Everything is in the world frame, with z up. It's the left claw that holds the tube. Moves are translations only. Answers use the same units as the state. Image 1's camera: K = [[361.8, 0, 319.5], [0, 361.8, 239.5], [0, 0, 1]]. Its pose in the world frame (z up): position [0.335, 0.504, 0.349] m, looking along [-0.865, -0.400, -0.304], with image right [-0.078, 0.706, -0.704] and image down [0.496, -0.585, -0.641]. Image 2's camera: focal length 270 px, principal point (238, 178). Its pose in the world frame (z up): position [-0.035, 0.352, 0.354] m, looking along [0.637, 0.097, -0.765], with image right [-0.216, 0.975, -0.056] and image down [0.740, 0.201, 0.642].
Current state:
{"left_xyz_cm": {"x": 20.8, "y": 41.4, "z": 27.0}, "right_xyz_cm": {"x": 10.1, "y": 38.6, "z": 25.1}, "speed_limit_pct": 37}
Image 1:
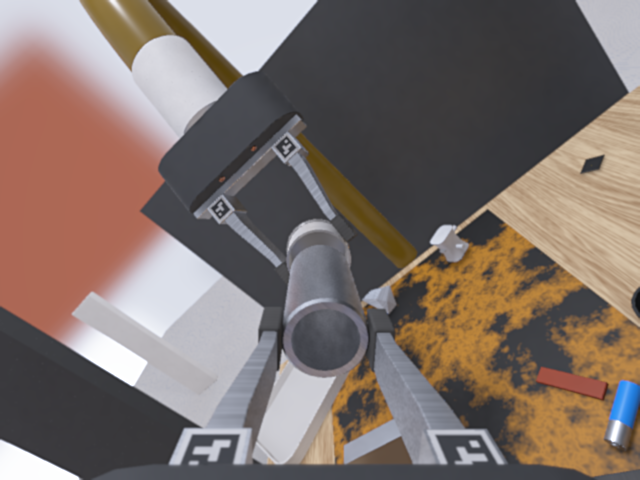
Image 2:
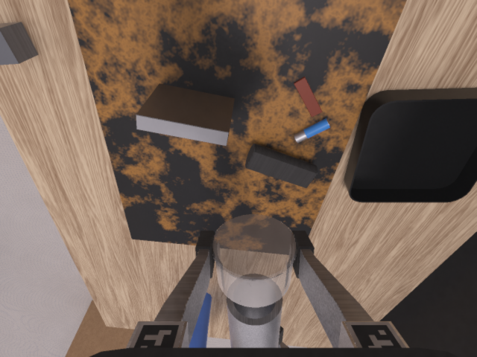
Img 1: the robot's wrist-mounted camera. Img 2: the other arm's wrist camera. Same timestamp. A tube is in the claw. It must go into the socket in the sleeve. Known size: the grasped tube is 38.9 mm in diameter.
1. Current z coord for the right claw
25.1 cm
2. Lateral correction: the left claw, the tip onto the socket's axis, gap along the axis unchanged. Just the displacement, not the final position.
{"x": 0.0, "y": 0.0, "z": 0.0}
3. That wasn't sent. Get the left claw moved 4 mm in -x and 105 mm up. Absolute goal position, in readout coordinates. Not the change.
{"x": 20.4, "y": 41.4, "z": 37.5}
